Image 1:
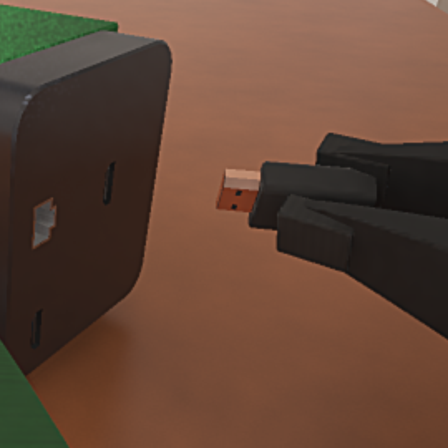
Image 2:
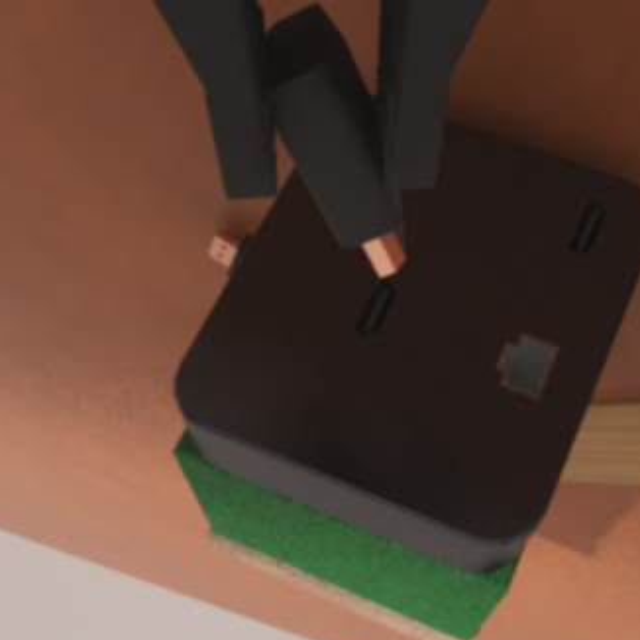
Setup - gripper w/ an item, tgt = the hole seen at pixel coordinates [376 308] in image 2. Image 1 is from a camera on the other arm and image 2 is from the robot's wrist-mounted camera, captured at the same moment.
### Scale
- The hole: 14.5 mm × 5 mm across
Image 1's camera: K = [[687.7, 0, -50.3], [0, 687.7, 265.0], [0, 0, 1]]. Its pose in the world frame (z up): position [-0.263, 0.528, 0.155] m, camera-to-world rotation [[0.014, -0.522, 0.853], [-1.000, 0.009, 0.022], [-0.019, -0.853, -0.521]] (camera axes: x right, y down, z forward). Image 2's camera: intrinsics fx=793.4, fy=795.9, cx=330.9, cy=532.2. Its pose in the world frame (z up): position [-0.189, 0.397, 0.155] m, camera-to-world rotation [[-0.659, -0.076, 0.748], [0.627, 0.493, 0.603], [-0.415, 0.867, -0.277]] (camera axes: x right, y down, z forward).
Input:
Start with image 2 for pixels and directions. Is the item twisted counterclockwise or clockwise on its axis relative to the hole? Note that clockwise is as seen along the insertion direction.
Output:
counterclockwise

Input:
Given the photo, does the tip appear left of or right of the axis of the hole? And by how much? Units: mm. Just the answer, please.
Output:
right, 2 mm

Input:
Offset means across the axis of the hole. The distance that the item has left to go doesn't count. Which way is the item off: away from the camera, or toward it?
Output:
toward

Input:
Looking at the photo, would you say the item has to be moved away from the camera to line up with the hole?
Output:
Yes

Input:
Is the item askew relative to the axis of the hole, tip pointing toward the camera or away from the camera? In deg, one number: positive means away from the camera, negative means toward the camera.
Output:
-9

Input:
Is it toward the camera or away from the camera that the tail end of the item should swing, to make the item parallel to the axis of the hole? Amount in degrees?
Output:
toward, 9°
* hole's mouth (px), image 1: (108, 184)
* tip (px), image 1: (219, 191)
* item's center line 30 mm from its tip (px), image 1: (342, 203)
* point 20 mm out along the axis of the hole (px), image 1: (166, 203)
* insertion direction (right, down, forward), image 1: [-0.73, -0.35, 0.59]
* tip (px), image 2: (391, 244)
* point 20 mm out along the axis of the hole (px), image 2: (380, 247)
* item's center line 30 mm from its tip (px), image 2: (310, 81)
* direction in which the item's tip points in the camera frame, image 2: [0.43, 0.45, 0.78]
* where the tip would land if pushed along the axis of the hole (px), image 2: (382, 360)
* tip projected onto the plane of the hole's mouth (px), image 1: (101, 157)

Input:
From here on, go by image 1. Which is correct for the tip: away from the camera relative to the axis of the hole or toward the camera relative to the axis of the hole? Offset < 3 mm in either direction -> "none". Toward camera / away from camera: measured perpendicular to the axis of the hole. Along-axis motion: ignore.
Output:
toward

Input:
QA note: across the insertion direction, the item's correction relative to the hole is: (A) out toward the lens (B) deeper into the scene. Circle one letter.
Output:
B

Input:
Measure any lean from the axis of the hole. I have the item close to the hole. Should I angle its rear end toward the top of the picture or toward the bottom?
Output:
Bottom

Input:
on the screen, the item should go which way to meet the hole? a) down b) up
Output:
a

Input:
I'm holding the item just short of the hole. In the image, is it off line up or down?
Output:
up
